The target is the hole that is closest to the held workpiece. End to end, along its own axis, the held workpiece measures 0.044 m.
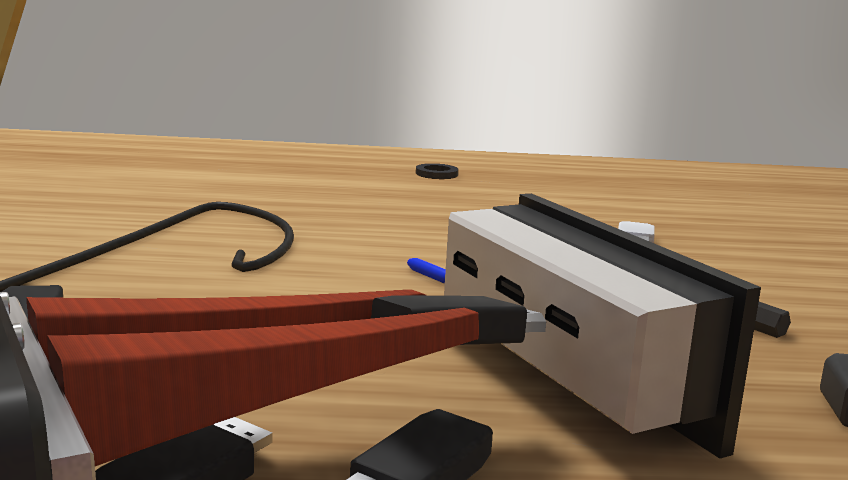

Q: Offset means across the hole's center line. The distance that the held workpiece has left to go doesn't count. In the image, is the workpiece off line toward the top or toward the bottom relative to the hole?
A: Toward the top
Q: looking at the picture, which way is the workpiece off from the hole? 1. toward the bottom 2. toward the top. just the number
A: 2
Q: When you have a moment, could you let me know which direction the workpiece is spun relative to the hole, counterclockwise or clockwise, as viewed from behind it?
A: Counterclockwise
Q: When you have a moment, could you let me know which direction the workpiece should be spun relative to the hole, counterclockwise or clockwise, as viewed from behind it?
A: Clockwise
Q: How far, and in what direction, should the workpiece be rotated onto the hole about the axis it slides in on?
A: 10 degrees clockwise
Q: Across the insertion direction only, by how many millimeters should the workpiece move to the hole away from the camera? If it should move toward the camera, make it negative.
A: -4 mm
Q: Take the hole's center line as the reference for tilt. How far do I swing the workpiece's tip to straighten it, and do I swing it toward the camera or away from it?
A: 9°, toward the camera
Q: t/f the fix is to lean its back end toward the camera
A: false
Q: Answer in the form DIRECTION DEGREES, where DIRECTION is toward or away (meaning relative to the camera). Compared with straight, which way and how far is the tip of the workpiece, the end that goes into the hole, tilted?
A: away 9
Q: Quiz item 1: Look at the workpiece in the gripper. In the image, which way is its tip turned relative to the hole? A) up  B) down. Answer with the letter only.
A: B
